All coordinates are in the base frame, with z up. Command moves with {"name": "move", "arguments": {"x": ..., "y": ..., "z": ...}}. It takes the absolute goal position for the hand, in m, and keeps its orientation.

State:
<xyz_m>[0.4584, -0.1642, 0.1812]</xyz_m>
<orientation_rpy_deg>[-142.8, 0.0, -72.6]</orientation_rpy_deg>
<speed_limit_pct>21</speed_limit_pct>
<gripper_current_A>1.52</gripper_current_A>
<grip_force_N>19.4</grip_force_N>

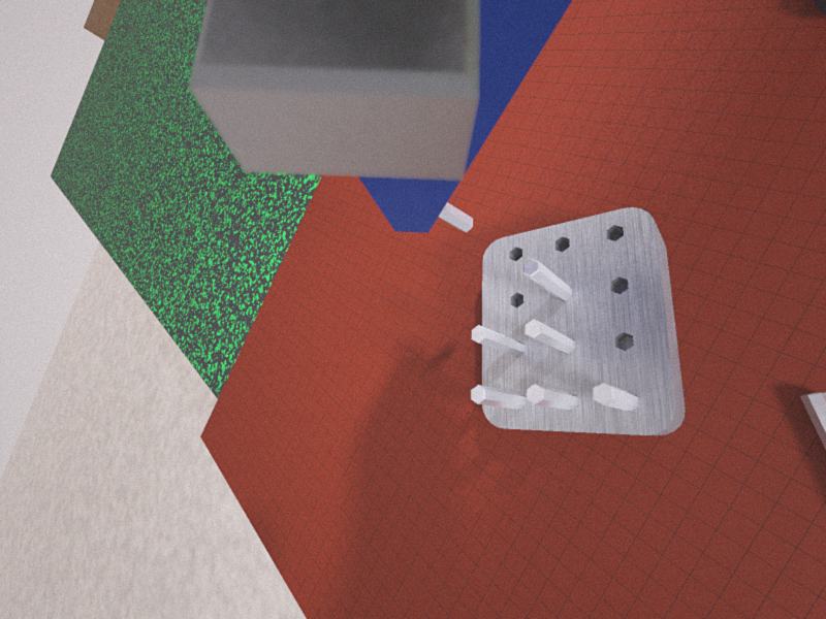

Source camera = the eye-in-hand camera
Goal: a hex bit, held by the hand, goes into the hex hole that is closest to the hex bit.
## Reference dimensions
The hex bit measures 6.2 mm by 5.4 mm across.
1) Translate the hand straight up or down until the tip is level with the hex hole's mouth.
{"name": "move", "arguments": {"x": 0.4584, "y": -0.1642, "z": 0.1439}}
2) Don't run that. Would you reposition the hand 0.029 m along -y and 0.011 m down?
{"name": "move", "arguments": {"x": 0.4584, "y": -0.1932, "z": 0.1702}}
